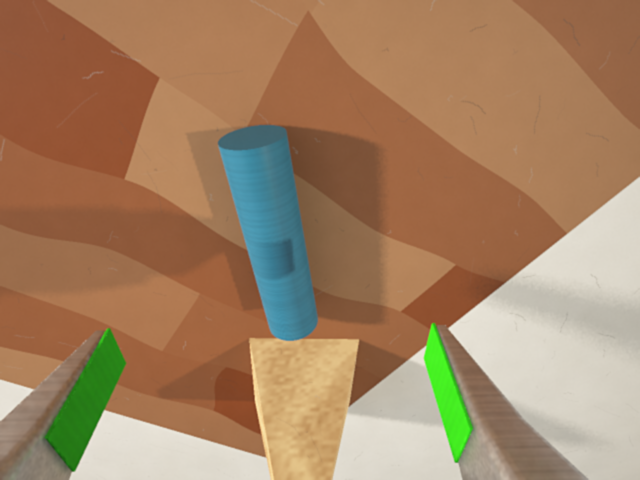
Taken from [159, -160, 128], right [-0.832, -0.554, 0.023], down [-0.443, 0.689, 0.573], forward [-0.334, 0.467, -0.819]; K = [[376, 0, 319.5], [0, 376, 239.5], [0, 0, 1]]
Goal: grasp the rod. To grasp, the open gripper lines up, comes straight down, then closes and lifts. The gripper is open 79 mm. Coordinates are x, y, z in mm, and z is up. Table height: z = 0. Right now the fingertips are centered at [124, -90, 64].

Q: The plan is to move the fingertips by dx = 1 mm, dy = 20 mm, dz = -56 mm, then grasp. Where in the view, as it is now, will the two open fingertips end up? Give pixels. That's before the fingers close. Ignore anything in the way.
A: [159, 260] and [356, 257]

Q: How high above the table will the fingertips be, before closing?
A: 8 mm

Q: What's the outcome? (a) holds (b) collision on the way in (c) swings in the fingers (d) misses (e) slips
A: a

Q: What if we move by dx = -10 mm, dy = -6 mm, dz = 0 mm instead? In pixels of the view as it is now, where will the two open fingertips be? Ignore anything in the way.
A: [166, 347] and [471, 342]

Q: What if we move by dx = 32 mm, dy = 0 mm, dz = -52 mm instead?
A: [88, 190] and [320, 188]
